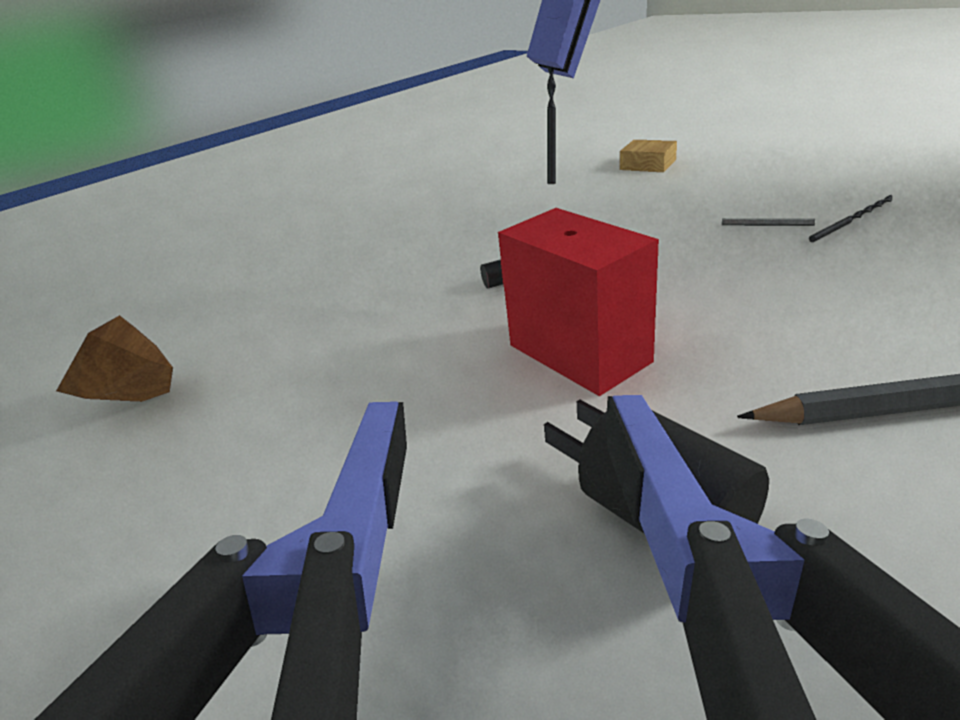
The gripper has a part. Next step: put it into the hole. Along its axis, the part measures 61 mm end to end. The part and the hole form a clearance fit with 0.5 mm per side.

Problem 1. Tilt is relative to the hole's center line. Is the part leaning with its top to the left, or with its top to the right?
Top to the right
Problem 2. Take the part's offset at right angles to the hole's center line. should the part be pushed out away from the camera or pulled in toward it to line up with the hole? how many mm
pulled in toward the camera, 42.7 mm
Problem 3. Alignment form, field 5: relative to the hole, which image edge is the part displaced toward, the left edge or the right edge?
Left edge
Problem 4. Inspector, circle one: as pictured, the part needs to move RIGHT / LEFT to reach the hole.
Right
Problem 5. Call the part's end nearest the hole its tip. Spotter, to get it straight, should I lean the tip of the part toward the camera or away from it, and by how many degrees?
Away from the camera, 28.5°
